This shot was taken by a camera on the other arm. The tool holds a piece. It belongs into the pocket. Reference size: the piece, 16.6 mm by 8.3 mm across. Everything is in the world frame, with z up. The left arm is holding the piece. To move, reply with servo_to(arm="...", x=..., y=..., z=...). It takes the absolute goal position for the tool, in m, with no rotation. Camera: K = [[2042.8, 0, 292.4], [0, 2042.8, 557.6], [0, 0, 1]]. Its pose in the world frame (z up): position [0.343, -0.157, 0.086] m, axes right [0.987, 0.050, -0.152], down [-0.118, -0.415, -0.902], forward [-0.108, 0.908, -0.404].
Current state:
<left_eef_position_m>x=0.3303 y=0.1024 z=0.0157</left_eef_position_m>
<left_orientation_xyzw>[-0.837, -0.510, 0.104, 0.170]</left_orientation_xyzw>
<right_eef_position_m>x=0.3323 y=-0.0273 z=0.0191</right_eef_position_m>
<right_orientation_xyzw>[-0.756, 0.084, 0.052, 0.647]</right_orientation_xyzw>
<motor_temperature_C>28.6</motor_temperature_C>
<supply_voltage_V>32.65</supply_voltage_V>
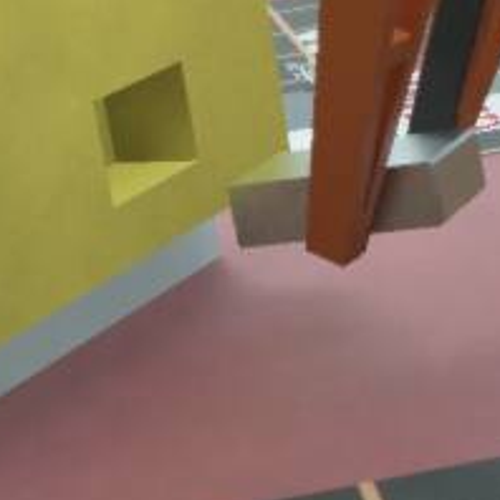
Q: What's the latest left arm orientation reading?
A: [-0.837, -0.510, 0.104, 0.170]
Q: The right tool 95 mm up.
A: servo_to(arm="right", x=0.3323, y=-0.0273, z=0.1141)
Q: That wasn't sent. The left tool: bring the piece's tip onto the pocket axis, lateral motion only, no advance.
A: servo_to(arm="left", x=0.3298, y=0.1014, z=0.0255)
